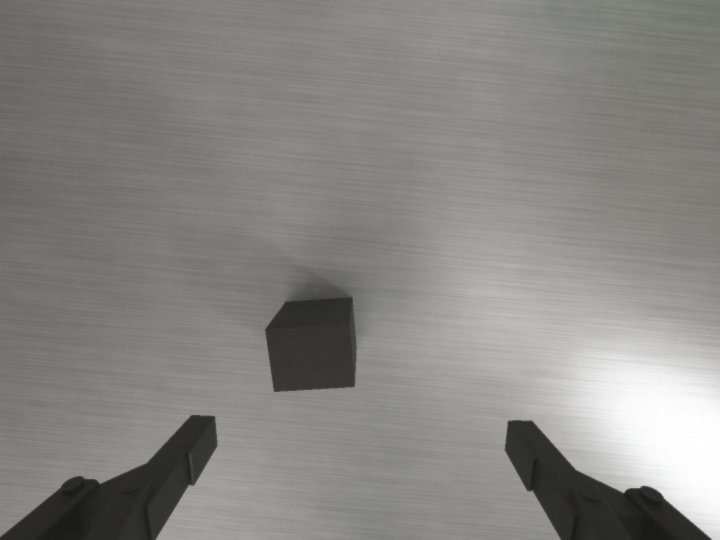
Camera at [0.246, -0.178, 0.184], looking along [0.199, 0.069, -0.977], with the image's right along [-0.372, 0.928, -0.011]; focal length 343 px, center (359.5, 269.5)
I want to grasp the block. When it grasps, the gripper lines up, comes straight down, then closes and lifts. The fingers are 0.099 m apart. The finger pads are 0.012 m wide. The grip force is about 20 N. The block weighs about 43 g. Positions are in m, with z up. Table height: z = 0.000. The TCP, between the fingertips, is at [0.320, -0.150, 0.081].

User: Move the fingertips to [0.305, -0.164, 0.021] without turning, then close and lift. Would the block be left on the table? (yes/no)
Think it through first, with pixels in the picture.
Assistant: Open fingertips: [247, 318] and [444, 320]
Their height above the table: 0.021 m
Way in: clear.
The fingers overlap it by 0.020 m from their tips.
Width at the pads: 0.038 m
Once gripped, the pads press on it head-on.
Weight: about 43 g
Center of mass: [316, 340], 0.013 m horizontally from the middle of where it's gripped
The pads can hold that.
Answer: no

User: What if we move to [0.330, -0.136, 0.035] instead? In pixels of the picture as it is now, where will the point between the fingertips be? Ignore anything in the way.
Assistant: [379, 395]
